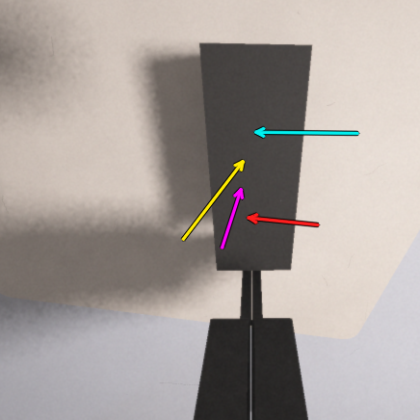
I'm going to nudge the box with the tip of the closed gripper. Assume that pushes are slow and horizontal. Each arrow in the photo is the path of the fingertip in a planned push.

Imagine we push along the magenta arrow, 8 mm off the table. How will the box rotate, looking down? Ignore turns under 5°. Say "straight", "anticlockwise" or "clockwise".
straight
